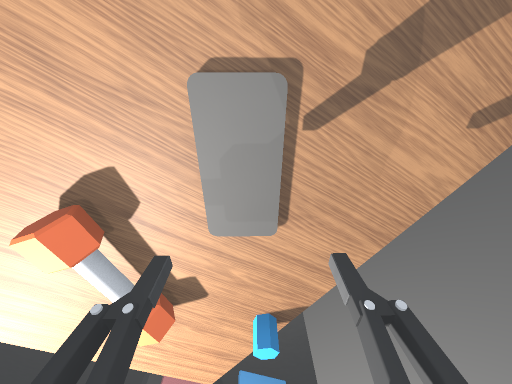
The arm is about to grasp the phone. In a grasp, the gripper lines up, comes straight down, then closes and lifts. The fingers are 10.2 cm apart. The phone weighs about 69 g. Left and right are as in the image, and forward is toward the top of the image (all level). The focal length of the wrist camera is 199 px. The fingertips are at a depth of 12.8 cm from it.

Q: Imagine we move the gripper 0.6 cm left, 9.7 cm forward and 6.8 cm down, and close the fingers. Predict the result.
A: It's held firmly, and lifts cleanly.

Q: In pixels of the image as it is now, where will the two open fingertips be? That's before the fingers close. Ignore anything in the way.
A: (169, 87) and (314, 85)
